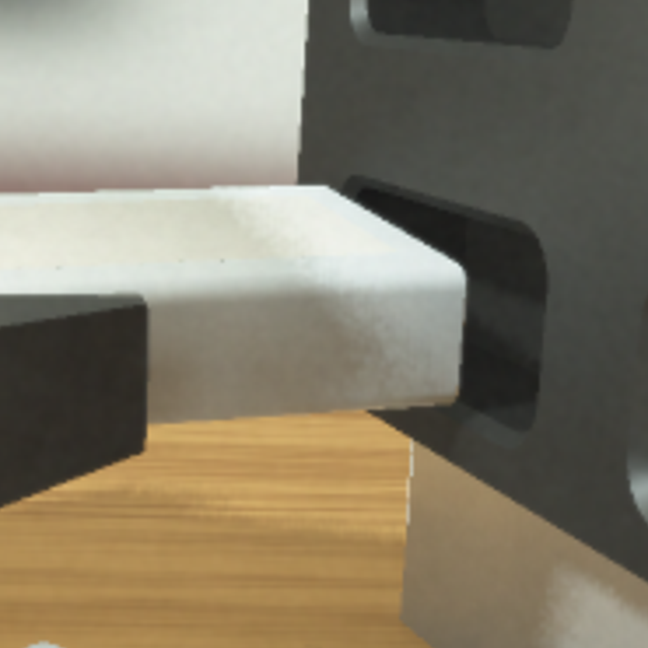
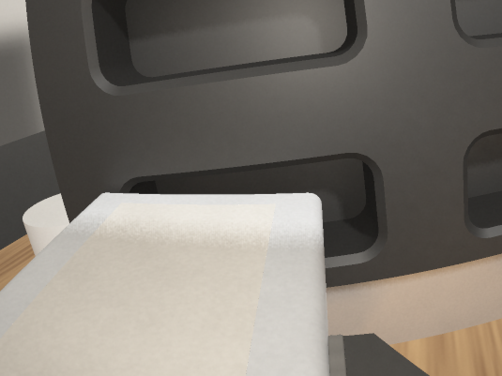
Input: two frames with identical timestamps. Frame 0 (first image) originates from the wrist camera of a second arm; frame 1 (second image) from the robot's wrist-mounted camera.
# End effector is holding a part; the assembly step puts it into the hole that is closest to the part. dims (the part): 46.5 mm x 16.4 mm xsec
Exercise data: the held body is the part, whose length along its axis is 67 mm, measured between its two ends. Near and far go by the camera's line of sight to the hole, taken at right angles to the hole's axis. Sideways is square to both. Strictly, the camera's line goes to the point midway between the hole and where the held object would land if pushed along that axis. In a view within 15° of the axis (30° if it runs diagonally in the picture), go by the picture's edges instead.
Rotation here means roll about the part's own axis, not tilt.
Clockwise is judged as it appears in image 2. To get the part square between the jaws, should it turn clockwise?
No
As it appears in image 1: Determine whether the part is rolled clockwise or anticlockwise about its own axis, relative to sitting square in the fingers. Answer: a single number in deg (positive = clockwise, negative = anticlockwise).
2
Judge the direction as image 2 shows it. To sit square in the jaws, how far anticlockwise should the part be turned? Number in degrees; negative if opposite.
2
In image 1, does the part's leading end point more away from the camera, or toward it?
Away
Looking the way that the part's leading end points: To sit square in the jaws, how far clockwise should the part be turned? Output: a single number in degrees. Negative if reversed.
-2
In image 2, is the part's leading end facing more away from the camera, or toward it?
Away
